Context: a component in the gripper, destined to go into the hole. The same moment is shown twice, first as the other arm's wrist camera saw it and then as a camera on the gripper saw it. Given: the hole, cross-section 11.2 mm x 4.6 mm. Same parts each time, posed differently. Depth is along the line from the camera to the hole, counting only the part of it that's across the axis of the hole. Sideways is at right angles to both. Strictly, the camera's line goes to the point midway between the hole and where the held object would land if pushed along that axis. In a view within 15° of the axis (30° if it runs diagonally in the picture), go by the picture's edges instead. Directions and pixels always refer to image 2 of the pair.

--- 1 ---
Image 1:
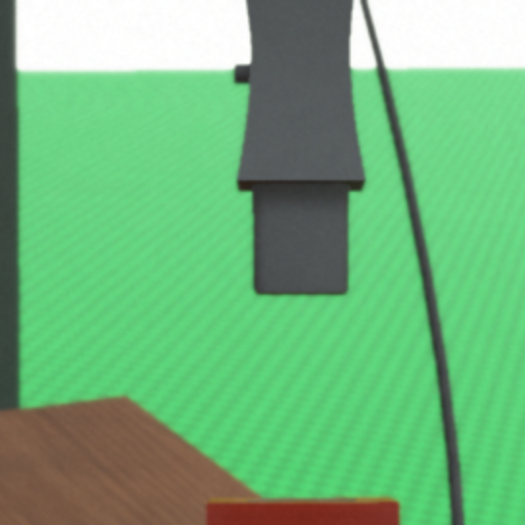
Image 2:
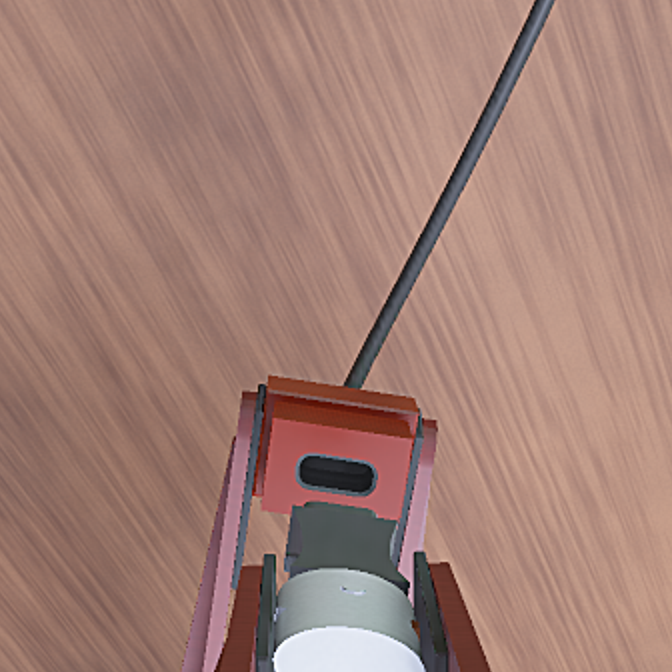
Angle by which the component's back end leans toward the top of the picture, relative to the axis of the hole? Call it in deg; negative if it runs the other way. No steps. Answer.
0

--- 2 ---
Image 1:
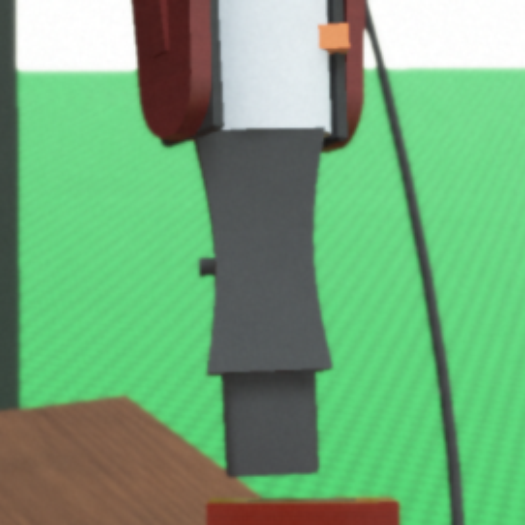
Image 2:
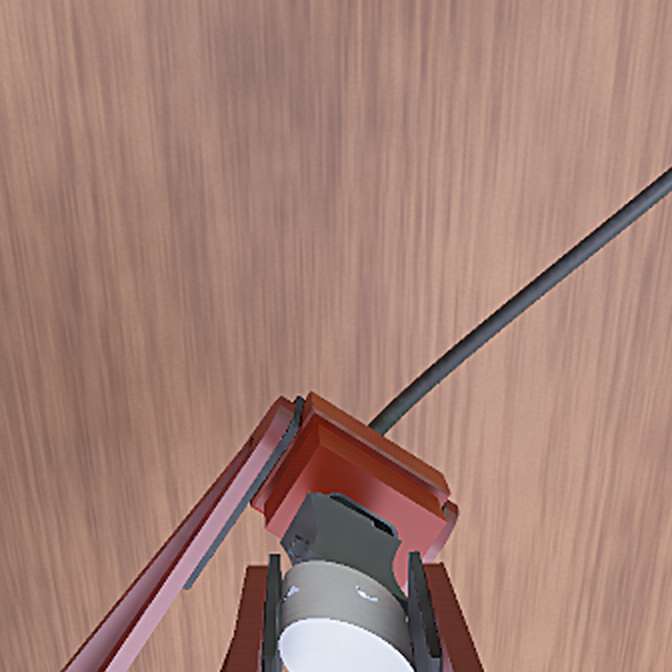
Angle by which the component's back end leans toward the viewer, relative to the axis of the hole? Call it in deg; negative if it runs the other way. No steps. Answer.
1

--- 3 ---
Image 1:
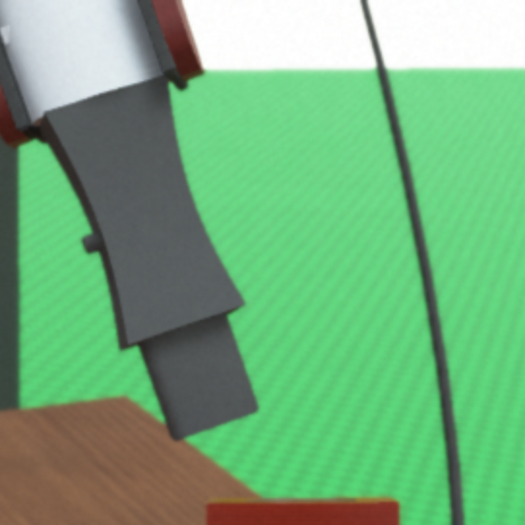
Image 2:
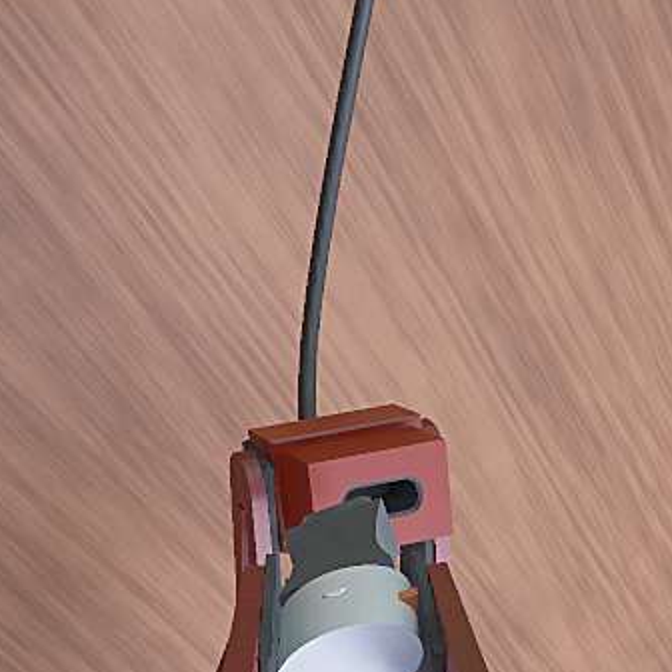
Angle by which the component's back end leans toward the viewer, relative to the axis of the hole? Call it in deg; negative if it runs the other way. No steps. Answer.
14

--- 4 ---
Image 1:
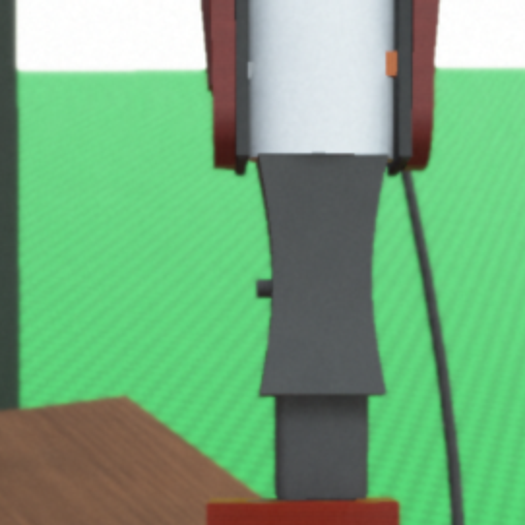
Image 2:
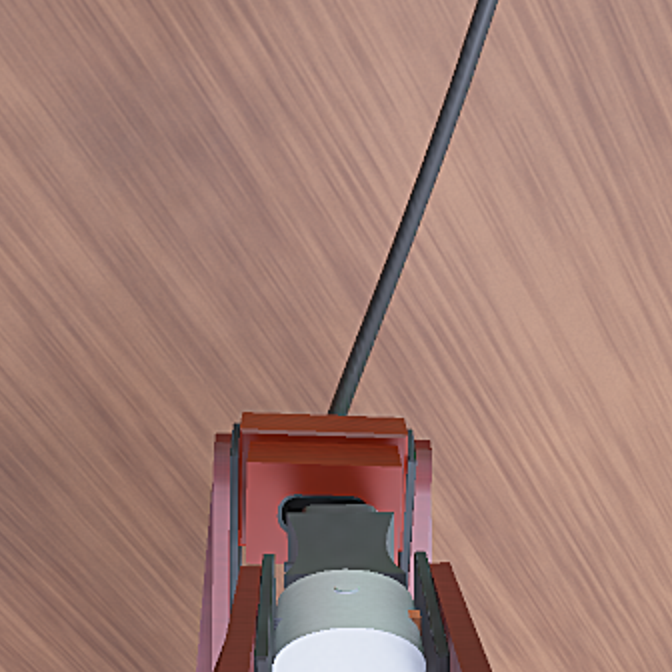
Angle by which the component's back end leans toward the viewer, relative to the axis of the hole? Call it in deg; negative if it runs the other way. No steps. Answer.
0

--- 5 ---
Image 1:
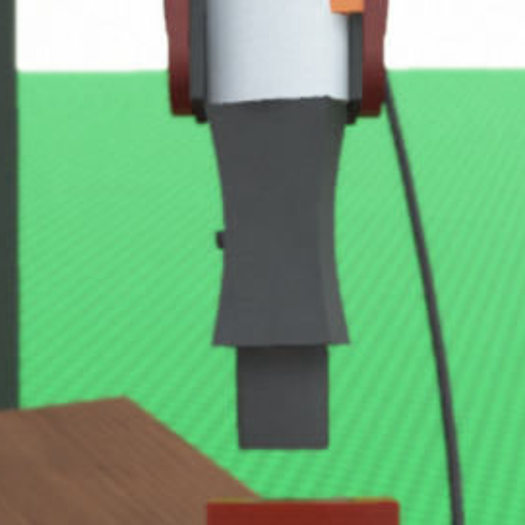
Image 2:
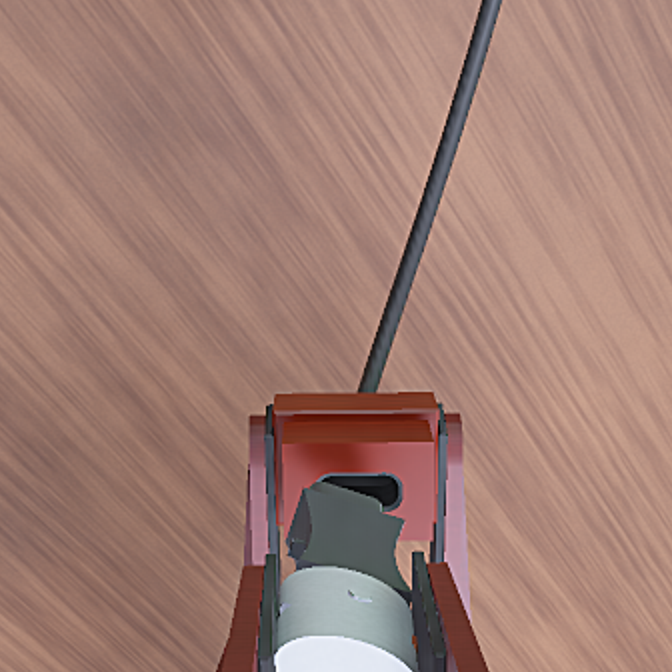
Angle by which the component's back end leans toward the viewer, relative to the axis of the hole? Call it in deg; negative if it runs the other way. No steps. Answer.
-2
